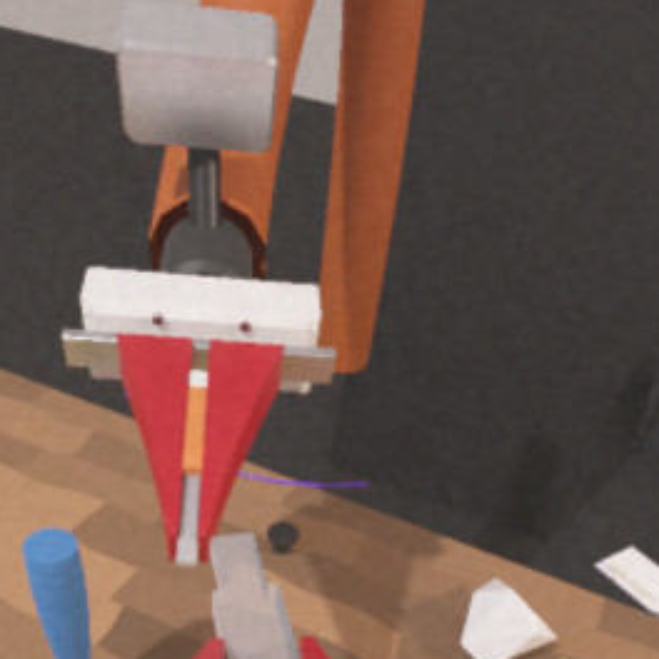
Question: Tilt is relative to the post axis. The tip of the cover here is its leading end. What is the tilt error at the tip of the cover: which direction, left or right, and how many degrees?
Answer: Left, 11°
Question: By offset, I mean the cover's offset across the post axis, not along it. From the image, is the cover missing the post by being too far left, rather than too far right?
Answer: No
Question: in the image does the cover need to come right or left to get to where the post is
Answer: left
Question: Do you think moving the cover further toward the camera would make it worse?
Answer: Yes
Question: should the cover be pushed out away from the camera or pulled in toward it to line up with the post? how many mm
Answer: pushed out away from the camera, 20 mm
